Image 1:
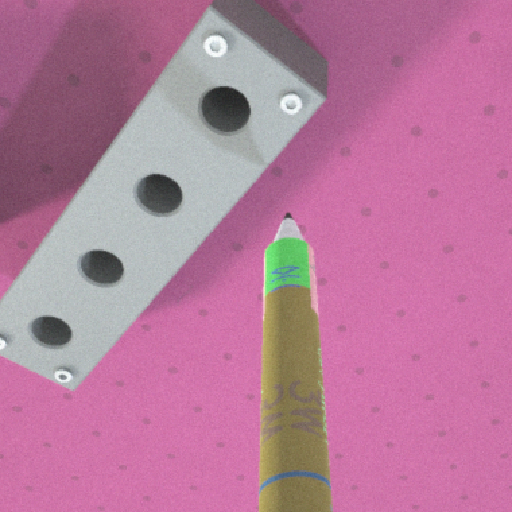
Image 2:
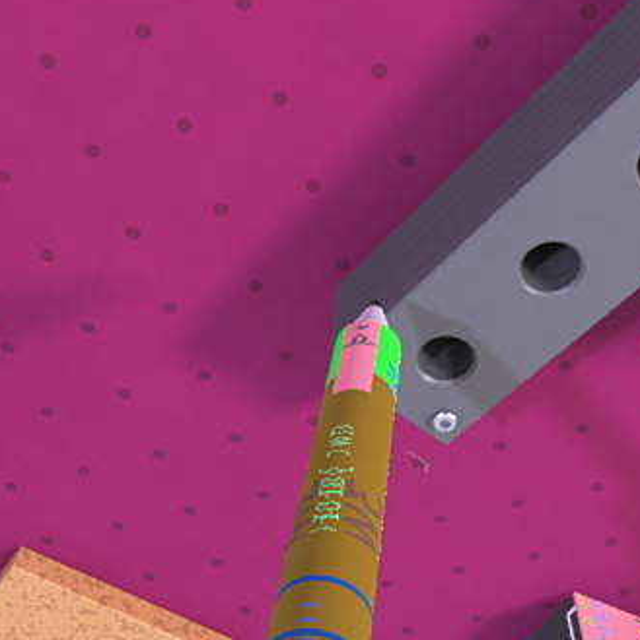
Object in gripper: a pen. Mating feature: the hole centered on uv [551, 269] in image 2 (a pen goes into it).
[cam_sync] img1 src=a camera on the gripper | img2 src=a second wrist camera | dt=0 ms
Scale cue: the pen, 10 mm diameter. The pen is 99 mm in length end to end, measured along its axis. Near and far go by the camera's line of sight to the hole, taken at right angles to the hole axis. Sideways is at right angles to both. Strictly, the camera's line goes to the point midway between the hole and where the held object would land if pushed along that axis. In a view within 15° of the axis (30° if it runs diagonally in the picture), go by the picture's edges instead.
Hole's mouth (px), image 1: (159, 195)
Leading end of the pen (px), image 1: (288, 213)
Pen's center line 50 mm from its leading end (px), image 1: (293, 405)
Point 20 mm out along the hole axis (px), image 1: (135, 242)
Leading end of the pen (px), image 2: (375, 302)
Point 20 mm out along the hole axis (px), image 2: (572, 340)
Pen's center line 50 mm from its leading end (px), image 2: (339, 514)
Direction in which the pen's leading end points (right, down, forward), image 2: [0.09, -0.35, 0.93]
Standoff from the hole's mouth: 0.0099 m
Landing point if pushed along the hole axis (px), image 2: (376, 269)
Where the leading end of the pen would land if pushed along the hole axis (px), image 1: (291, 192)

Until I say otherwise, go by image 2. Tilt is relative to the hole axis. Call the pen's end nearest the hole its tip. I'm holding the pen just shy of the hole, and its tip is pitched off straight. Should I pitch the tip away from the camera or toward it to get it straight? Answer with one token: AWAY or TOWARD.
TOWARD

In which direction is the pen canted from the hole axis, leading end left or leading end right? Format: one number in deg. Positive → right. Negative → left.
3

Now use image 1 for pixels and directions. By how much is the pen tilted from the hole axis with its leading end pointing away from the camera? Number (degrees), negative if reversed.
-5
